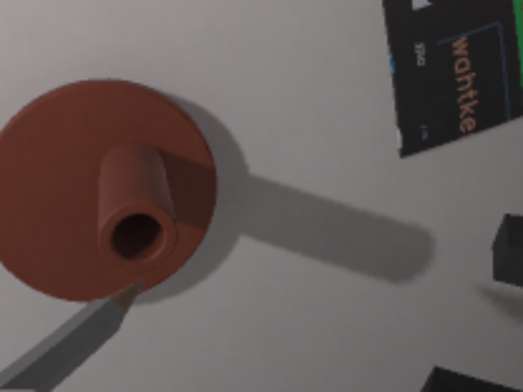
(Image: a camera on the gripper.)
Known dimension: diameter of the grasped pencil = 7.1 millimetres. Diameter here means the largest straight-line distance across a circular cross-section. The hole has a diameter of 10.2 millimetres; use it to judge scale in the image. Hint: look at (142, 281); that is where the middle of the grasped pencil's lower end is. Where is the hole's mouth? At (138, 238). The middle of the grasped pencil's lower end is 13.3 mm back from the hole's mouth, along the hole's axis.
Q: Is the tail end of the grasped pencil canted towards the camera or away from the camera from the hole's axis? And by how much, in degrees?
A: towards, 4°

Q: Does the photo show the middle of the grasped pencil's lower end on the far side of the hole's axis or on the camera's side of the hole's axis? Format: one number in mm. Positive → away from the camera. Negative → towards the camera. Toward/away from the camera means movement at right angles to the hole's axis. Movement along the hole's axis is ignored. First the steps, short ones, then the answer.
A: Leading end at (142, 281), hole at (138, 238)
Gap along the axis ≈ 13.3 mm
Pushed straight in, it lands at (140, 254)
Its miss has a component of 16.3 px away from the camera
Scale that way ≈ 4.51 px/mm
Offset = 16.3 / 4.51 = 3.6 mm
So: +3.6

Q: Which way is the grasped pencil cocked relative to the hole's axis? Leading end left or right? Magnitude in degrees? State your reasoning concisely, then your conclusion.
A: Leading end at (142, 281)
30 mm back along its center line: (66, 349)
If it were straight, that would be at (148, 359)
The difference has a component of 81.9 px left
At about 6.73 px/mm, that's 81.9 / 6.73 = 12.2 mm
Its tail end leans asin(12.2 / 30) = 24° that way, so its leading end points right
So: right, 24°

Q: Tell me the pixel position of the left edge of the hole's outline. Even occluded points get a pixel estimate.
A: (112, 242)

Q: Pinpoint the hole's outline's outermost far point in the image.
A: (140, 261)

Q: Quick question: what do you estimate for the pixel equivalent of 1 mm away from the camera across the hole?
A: 4.5

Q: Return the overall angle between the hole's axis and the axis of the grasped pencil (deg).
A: 24°
